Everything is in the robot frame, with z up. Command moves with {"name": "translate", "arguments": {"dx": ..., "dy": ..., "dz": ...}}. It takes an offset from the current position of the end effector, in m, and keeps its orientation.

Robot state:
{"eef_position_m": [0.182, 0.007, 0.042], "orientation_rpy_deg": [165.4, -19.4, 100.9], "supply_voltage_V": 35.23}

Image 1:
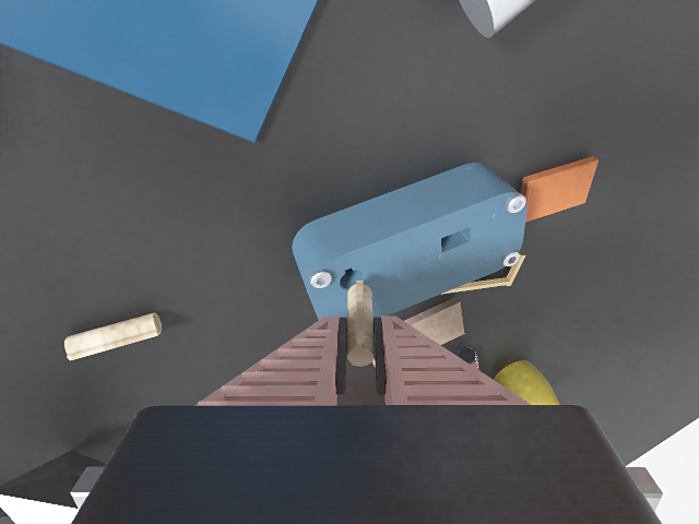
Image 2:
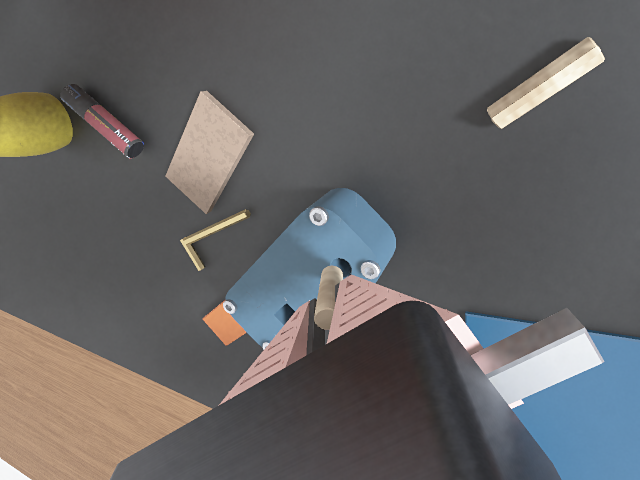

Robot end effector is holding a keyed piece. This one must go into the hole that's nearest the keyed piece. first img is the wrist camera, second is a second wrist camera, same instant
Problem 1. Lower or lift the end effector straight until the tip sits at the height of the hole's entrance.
{"name": "translate", "arguments": {"dx": 0.000, "dy": 0.000, "dz": -0.005}}
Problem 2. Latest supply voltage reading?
35.23 V
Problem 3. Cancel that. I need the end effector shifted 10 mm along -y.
{"name": "translate", "arguments": {"dx": 0.000, "dy": -0.010, "dz": 0.000}}
